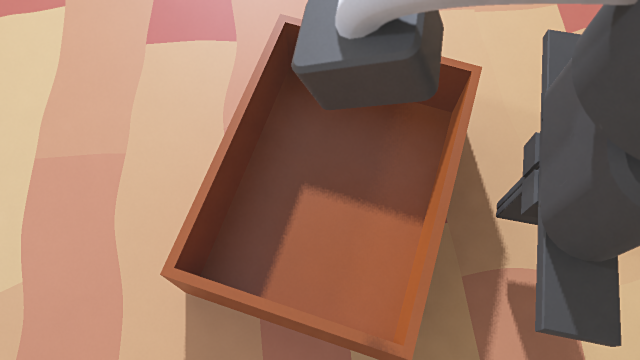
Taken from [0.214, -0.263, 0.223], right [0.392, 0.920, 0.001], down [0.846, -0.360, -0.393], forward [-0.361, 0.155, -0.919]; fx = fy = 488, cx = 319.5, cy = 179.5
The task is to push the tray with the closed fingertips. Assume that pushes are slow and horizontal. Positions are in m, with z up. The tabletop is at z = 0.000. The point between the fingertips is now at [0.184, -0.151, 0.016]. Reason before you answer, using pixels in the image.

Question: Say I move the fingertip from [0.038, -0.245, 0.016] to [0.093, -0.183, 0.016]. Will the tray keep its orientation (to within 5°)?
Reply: Center of mass: [334, 184]
Path: [219, 39] to [370, 81]
Looking along the push, its line passes 0.059 m left of the center of mass.
Pushing on the left turns it clockwise.
Answer: No.
